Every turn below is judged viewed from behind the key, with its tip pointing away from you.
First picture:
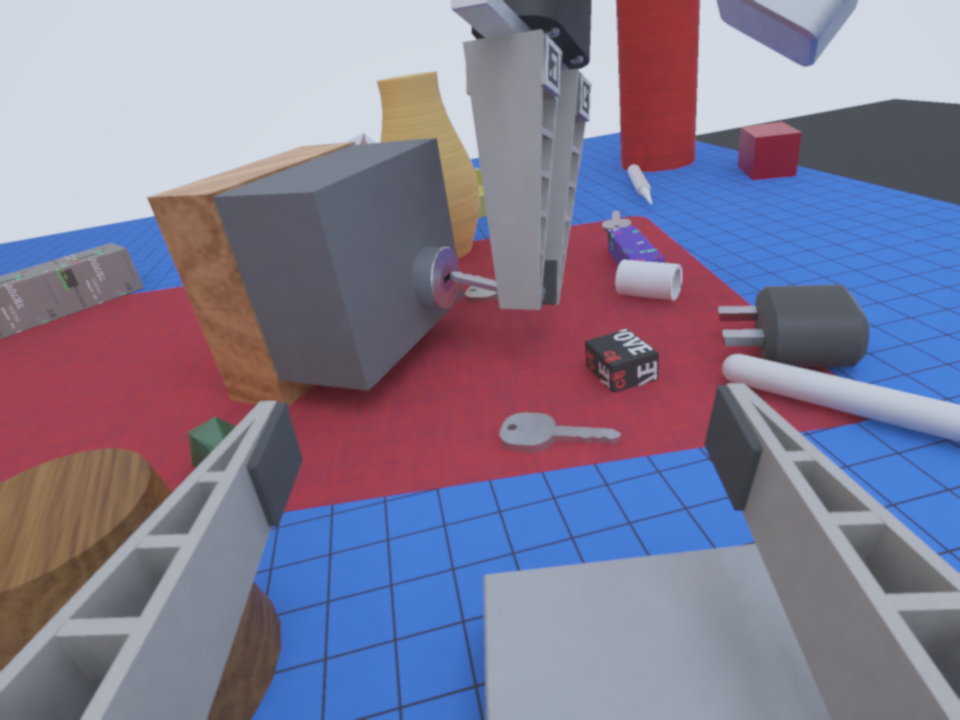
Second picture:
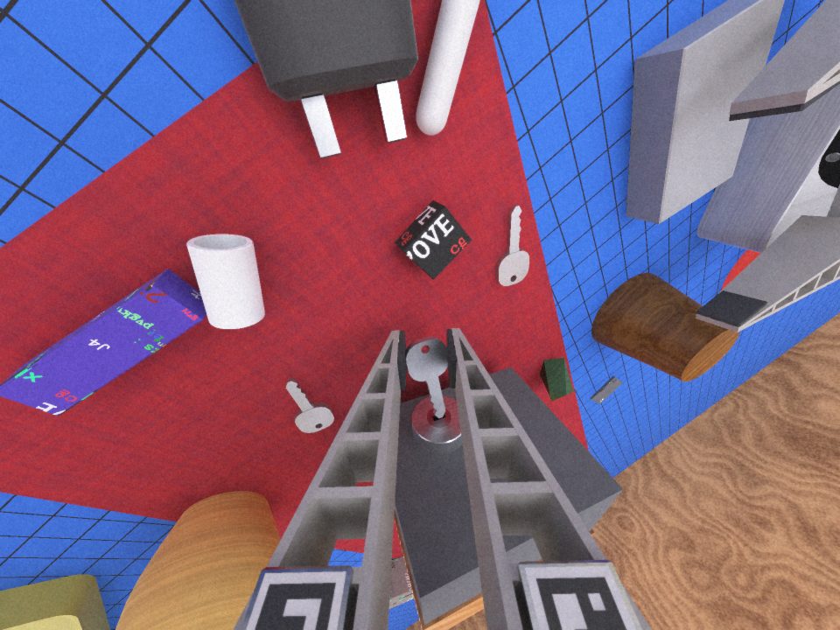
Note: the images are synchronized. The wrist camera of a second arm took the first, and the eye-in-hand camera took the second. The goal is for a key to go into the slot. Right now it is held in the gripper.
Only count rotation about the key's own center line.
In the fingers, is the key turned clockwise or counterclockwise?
Counterclockwise

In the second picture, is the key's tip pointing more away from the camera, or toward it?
Away
